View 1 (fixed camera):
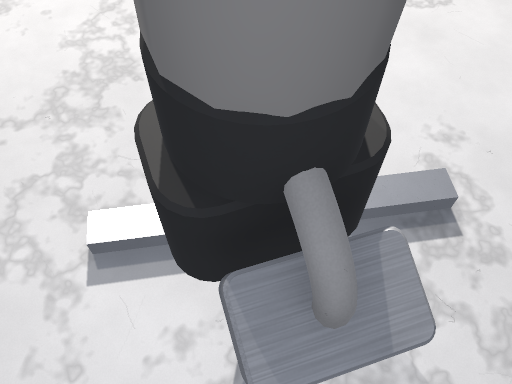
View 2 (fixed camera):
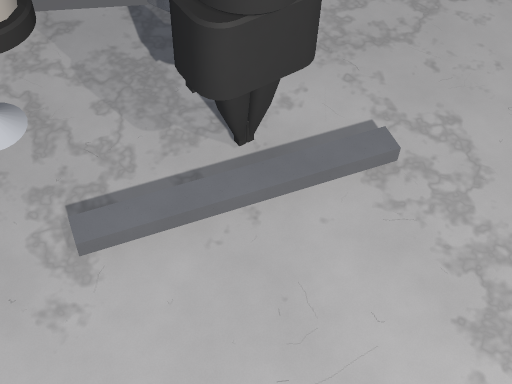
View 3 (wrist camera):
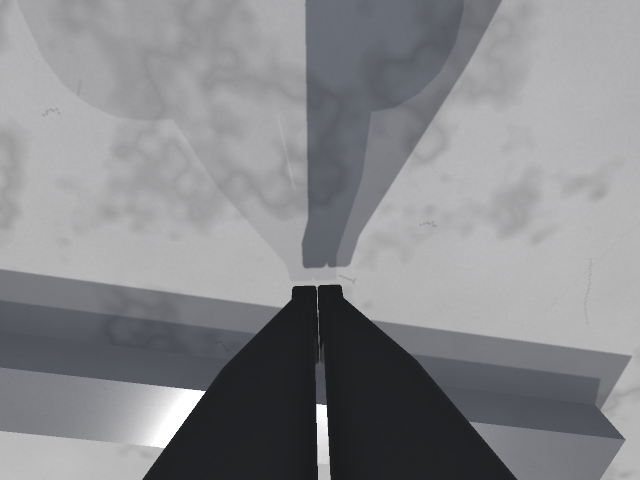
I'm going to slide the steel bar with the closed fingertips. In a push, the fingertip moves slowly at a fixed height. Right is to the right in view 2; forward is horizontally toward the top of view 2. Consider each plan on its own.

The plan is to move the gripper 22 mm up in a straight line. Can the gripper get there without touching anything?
Yes

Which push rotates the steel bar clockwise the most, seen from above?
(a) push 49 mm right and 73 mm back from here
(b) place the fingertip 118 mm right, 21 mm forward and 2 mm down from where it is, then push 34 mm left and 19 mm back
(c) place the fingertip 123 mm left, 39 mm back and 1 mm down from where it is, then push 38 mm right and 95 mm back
(a)

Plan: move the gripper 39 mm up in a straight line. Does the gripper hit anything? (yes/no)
no

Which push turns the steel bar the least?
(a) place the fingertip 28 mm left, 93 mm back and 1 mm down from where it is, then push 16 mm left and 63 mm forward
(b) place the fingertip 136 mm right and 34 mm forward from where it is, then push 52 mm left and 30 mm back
(b)

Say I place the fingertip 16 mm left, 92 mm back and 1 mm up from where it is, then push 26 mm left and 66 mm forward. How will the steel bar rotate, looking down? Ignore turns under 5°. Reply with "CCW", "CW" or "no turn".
CW

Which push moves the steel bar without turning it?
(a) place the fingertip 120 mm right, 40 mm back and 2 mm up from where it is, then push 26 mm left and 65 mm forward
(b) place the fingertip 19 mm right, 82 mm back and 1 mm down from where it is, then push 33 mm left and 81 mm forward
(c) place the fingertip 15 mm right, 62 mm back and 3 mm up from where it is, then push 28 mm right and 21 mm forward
(c)

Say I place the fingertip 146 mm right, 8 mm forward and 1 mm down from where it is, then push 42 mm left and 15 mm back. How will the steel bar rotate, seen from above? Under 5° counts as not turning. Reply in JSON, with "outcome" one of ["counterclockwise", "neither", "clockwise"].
{"outcome": "neither"}
